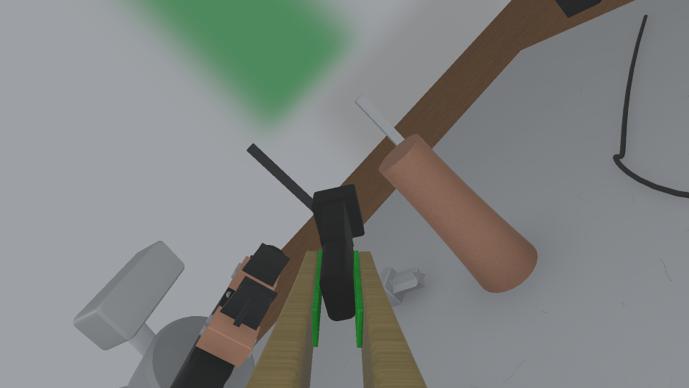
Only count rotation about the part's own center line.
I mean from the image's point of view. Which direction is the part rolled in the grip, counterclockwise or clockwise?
counterclockwise
